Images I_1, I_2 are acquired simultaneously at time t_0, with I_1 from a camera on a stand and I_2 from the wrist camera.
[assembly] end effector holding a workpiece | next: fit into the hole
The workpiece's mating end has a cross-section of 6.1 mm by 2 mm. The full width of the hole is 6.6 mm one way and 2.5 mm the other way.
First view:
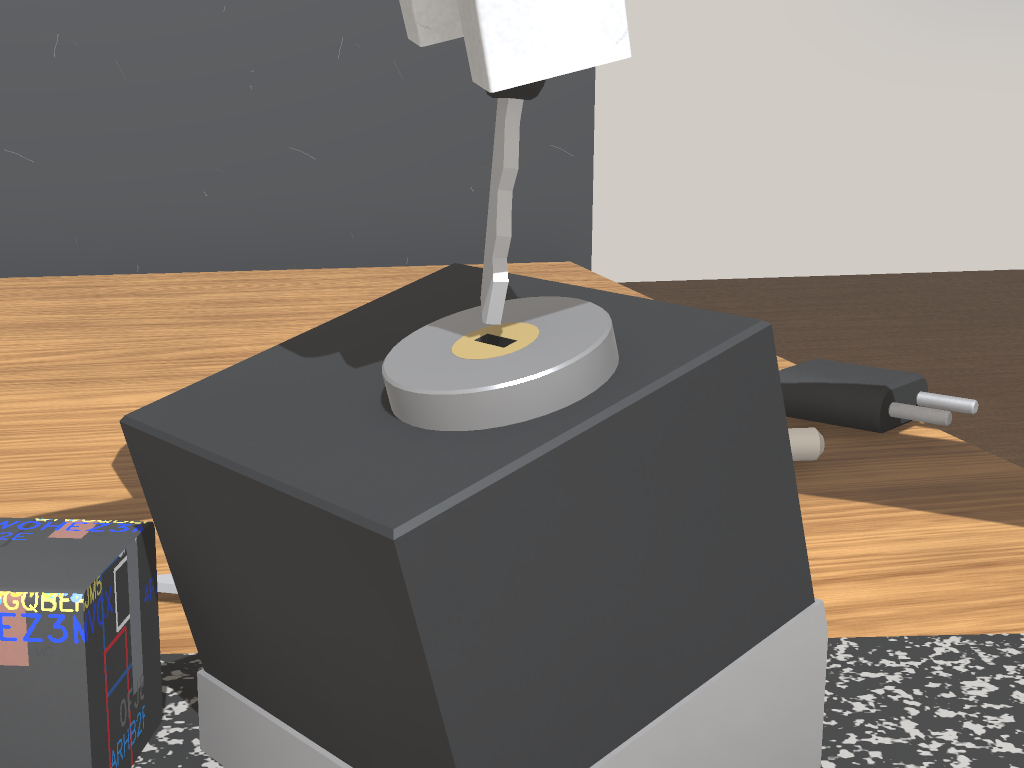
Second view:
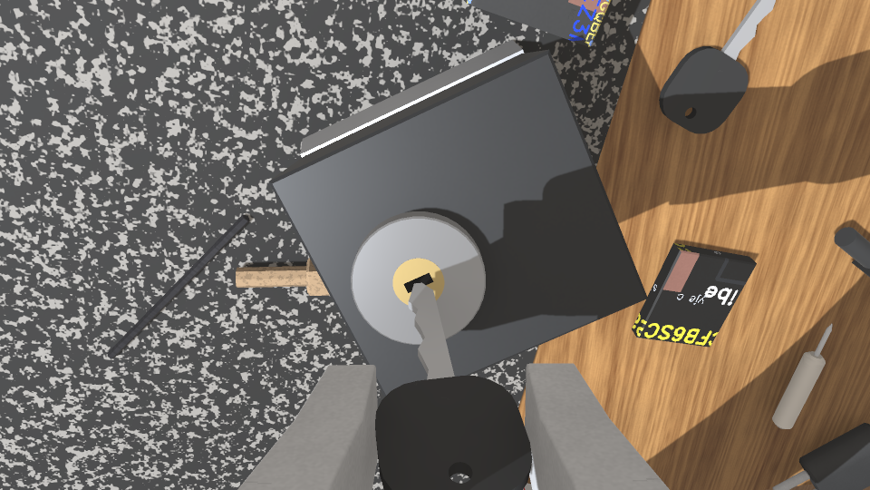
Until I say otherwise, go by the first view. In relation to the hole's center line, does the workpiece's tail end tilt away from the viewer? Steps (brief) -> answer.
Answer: If it were straight, the workpiece would be seen about 70° from end-on
It's seen about 83° from end-on
Its tail end leans 83 - 70 = 13° away from the viewer, so its tip points toward the viewer
Final answer: yes
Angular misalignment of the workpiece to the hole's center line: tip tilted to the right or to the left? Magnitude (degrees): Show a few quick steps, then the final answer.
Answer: Tip at (491, 323)
30 mm back along its center line: (511, 97)
If it were straight, that would be at (441, 106)
The difference has a component of 71.5 px to the right
At about 7.75 px/mm, that's 71.5 / 7.75 = 9.2 mm
Its tail end leans asin(9.2 / 30) = 18° that way, so its tip points to the left
Final answer: 18° left
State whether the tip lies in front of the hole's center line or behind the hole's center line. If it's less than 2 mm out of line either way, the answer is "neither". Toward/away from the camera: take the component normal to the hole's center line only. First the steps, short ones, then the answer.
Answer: The first view: tip at (491, 323), hole at (495, 340)
The second view: tip at (418, 286), hole at (418, 282)
Let g be the gap along the axis, d the offset away from the first view's camera, and s the offset to the right in the first view
s ≈ 0.0 mm
In the first view it looks 2.4 mm out along the axis: 0.94 g + 0.35 d = 2.4
In the second view it looks -0.1 mm across the axis (right is positive): 0.99 d - 0.13 s = -0.1
Solving: g = 2.6 mm, d = -0.1 mm
Final answer: neither
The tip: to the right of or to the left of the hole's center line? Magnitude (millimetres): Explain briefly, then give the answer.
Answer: Tip at (491, 323), hole at (495, 340)
Gap along the axis ≈ 2.6 mm
Pushed straight in, it lands at (495, 340)
Its miss has a component of 0.0 px to the right
Scale that way ≈ 7.41 px/mm
Offset = 0.0 / 7.41 = 0.0 mm
Final answer: 0.0 mm
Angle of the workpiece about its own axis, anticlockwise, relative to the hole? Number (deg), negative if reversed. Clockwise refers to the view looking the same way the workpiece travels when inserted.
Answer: -24
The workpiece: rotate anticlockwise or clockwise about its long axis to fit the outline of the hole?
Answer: anticlockwise
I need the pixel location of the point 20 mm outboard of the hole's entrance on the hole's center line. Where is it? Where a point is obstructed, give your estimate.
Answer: (462, 200)
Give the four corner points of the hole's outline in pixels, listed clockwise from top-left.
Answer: (473, 340), (487, 333), (518, 340), (503, 348)
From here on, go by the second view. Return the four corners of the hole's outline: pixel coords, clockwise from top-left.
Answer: (403, 283), (429, 272), (433, 281), (408, 293)
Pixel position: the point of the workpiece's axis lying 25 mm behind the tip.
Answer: (435, 365)
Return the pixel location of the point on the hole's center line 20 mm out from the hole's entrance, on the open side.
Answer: (417, 314)
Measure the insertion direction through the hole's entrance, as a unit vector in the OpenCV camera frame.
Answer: [-0.03, -0.26, 0.97]
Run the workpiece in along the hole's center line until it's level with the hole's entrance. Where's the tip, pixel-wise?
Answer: (418, 282)
